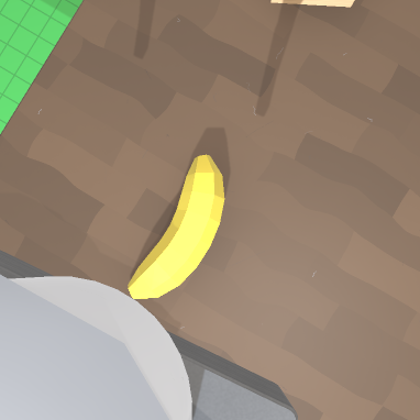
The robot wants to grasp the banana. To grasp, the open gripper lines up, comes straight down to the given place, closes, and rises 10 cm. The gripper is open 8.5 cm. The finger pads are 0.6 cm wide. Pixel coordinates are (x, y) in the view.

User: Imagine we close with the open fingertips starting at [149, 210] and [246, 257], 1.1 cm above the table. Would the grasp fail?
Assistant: No.
